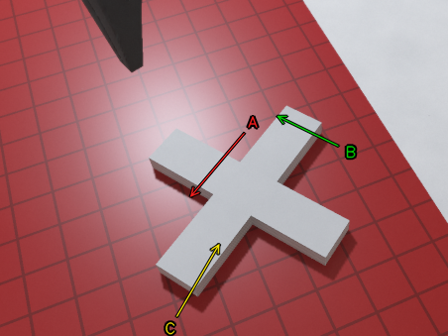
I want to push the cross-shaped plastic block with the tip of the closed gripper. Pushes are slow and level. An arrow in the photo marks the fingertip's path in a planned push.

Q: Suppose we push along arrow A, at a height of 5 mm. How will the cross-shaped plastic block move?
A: It slides, and turns counterclockwise by about 30° (seen from above).
